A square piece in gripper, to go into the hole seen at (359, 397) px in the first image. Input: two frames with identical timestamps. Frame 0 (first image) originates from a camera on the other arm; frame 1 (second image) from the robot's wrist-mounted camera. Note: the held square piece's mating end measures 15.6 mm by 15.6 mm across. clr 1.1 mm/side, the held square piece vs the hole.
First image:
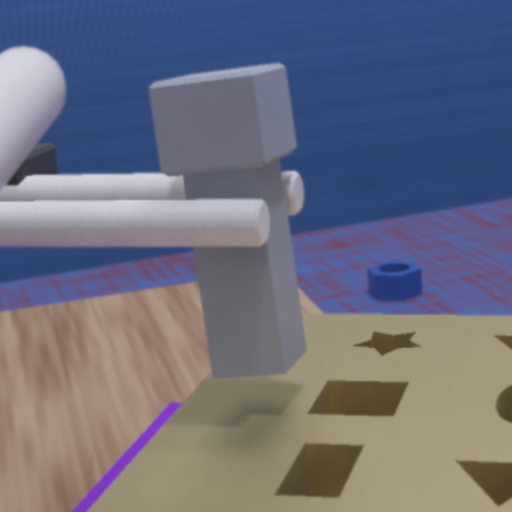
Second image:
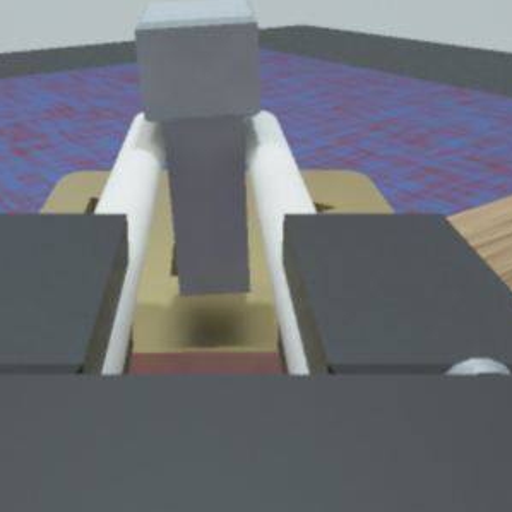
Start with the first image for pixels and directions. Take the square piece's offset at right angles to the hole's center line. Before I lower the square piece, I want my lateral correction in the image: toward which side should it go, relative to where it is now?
The right.
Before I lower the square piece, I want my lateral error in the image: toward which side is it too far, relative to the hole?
The left.
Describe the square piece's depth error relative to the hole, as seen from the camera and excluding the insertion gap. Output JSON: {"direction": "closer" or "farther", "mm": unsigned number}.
{"direction": "farther", "mm": 4}
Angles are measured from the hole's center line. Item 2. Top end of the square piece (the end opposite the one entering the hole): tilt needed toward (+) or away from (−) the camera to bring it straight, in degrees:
5.0°
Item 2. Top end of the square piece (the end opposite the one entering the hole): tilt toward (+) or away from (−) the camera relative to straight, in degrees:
-5.0°
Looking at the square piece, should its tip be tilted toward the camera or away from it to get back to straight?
away
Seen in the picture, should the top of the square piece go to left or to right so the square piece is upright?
right
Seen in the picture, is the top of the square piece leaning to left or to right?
left
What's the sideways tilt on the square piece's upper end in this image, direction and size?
Left, 3.8°
